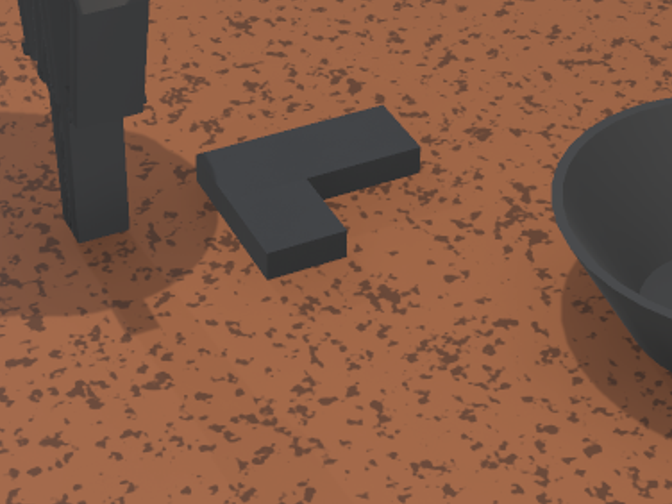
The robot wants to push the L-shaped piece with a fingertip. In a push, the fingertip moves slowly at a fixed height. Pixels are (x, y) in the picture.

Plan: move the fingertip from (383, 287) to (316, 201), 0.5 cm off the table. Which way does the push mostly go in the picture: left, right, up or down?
up

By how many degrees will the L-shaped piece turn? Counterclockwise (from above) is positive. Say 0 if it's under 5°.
0
